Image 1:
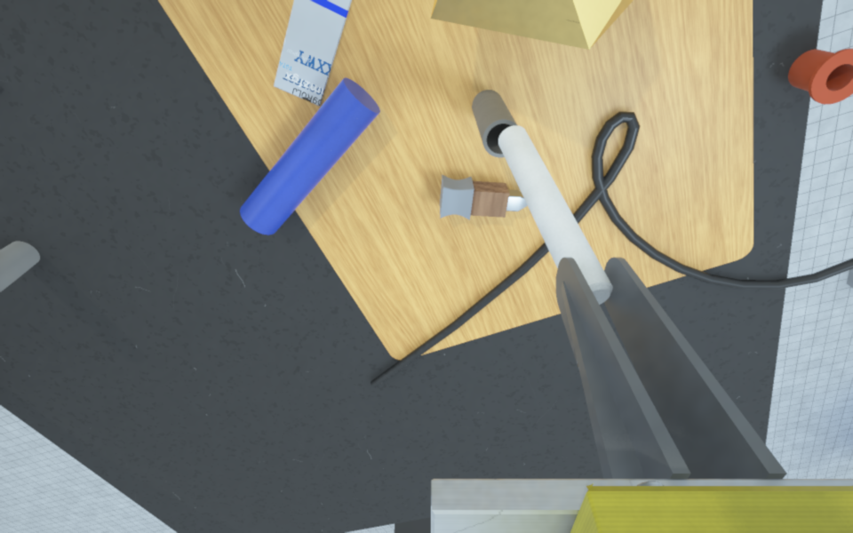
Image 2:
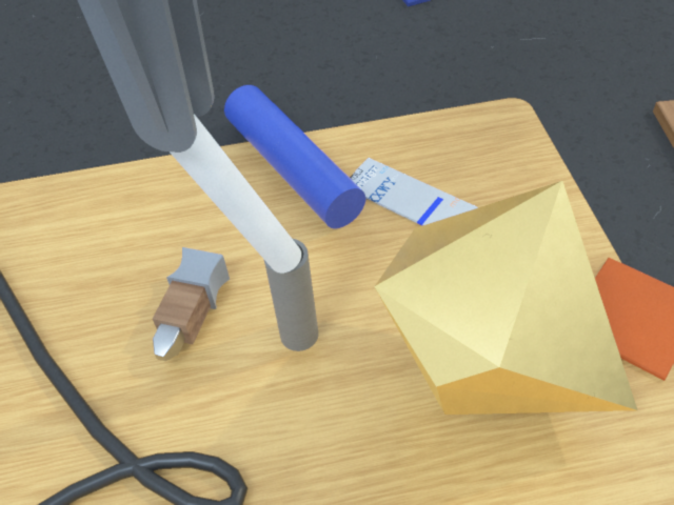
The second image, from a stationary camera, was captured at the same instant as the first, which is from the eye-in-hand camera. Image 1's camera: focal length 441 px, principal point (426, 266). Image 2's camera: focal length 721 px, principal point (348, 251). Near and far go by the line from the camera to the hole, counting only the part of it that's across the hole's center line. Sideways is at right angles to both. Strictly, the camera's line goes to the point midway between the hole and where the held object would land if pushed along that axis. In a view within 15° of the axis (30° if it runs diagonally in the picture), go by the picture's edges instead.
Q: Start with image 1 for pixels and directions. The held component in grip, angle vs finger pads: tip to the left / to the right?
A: left

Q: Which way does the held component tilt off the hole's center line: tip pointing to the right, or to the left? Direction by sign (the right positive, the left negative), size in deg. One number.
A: -1

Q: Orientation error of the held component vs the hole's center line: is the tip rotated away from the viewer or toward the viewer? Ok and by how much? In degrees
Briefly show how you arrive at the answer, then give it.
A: Tip at (511, 136)
50 mm back along its center line: (550, 212)
If it were straight, that would be at (534, 181)
The difference has a component of 39.1 px away from the viewer
At about 2.42 px/mm, that's 39.1 / 2.42 = 16.2 mm
Its rear end leans asin(16.2 / 50) = 19° that way, so its tip points toward the viewer
=> 19° toward
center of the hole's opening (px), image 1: (502, 139)
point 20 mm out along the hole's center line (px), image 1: (508, 154)
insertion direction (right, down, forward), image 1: [0.00, -0.56, 0.83]
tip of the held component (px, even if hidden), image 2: (287, 260)
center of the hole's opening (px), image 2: (285, 254)
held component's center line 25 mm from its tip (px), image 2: (258, 225)
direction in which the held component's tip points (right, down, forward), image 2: [0.34, 0.50, 0.80]
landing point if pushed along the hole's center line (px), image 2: (287, 262)
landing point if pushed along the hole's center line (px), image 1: (510, 135)

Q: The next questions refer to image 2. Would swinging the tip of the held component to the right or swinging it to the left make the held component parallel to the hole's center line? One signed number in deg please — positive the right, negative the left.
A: -19
